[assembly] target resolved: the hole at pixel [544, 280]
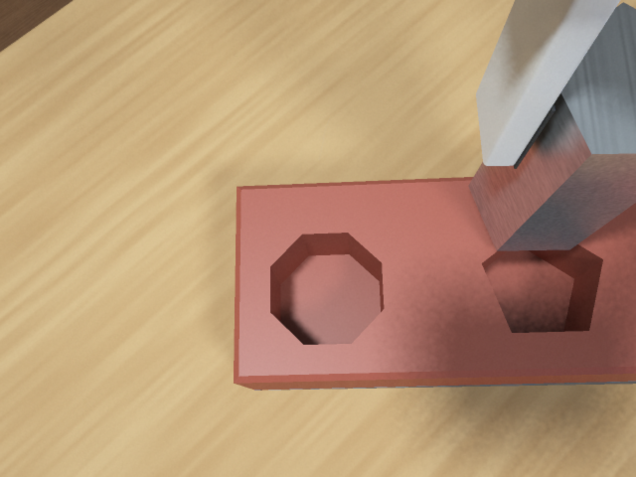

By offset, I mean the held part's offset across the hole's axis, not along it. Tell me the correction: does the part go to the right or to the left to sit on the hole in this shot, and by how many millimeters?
To the right, 3.5 millimeters
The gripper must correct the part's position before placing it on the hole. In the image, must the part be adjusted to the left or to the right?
To the right
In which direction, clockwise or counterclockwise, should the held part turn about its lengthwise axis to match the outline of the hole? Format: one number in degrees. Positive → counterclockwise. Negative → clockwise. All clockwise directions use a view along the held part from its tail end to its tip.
0
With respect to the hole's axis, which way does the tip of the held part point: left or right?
left
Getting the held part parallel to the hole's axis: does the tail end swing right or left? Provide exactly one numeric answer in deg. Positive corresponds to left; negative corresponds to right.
+3
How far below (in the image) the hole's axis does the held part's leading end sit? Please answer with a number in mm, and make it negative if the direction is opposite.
-22.7
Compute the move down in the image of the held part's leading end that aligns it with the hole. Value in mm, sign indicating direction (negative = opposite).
+22.7
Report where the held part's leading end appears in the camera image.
(527, 202)
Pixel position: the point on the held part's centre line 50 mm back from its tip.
(596, 127)
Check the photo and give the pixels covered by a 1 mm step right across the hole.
3.5
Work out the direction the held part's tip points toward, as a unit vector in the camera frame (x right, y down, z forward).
[0.01, 0.28, 0.96]
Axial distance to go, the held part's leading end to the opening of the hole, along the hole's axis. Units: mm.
3.3 mm
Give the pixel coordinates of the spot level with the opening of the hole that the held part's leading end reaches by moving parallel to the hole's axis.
(525, 206)
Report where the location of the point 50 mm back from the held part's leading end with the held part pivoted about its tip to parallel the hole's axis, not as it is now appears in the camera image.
(584, 128)
